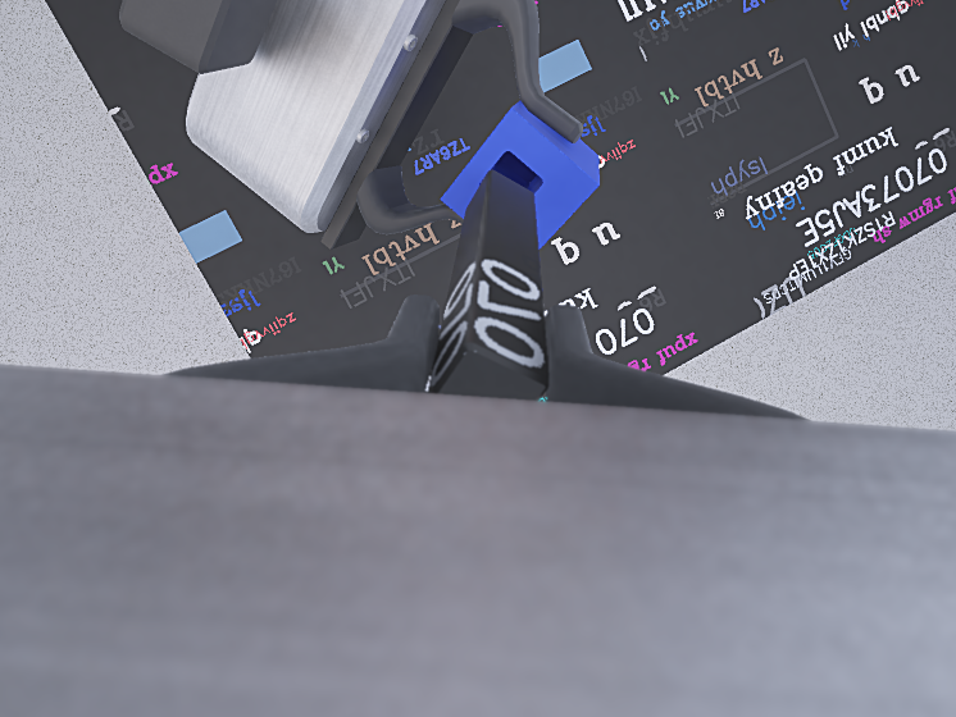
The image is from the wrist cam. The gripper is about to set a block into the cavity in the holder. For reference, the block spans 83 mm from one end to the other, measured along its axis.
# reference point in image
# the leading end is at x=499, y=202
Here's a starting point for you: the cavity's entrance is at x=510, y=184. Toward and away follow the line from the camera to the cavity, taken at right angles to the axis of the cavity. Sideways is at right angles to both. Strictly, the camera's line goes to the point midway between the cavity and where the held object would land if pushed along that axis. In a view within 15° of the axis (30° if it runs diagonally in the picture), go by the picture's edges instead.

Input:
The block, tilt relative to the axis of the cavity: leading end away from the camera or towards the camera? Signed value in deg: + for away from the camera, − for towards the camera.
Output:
-1
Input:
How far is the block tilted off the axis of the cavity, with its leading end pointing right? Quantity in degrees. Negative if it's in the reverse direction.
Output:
-9
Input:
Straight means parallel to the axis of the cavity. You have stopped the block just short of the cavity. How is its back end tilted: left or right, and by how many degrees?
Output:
Right, 9°
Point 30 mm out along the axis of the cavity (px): x=495, y=209
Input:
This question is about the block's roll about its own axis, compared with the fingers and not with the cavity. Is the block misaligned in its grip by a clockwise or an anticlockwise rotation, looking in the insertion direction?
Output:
Clockwise
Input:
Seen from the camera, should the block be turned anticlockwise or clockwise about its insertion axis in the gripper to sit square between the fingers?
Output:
Anticlockwise
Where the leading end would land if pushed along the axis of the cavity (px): x=510, y=183
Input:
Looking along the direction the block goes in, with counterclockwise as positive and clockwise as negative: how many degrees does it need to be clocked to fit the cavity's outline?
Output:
-8°
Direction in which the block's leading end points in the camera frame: [0.04, -0.52, 0.86]
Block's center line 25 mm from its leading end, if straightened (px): x=484, y=229
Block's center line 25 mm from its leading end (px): x=497, y=239
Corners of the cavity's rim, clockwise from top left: x=507, y=148, x=545, y=181, x=513, y=217, x=476, y=186
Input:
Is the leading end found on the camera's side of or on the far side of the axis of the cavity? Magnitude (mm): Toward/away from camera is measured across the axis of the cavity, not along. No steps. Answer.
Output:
Camera's side, 0.1 mm
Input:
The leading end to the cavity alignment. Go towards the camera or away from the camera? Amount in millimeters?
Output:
Away, 0.1 mm
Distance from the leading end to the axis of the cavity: 0.1 mm
